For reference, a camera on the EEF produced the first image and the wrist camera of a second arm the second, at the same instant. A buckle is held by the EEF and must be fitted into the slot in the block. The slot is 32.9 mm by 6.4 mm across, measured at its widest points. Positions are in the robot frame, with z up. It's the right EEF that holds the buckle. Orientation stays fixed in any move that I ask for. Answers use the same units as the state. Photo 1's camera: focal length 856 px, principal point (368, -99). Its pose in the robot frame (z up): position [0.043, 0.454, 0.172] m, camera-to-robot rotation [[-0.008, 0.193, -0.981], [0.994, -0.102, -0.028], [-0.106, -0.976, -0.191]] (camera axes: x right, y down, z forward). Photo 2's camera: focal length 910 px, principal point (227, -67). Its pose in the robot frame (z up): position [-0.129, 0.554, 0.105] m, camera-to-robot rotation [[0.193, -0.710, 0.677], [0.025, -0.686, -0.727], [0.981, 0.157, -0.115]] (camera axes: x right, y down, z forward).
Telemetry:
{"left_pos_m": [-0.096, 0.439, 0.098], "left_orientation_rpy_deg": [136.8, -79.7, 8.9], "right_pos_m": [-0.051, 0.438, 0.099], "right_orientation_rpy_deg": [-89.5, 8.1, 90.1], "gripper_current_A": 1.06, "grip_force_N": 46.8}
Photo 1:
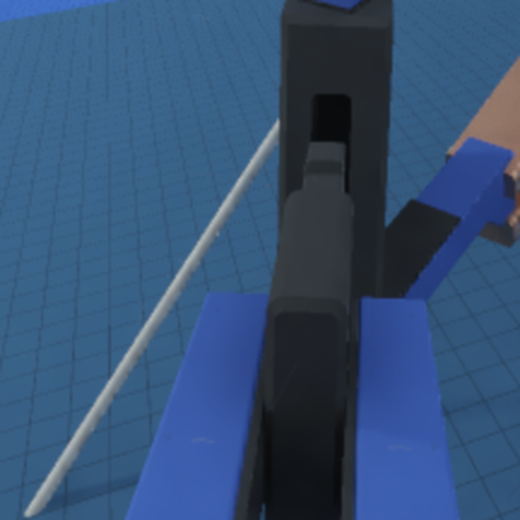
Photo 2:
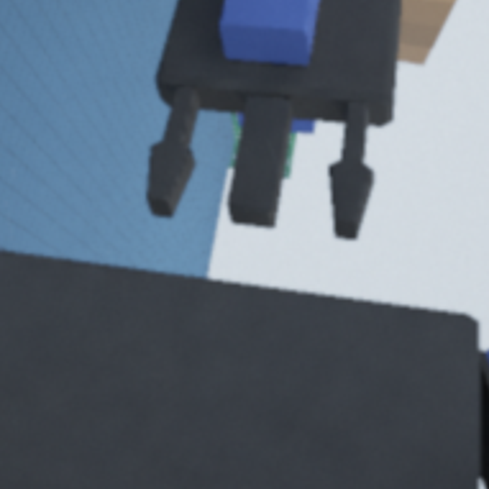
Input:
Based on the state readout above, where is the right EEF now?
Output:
[-0.051, 0.438, 0.099]
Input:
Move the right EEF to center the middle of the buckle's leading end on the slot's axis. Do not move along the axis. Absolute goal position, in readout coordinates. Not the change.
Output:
[-0.051, 0.438, 0.099]
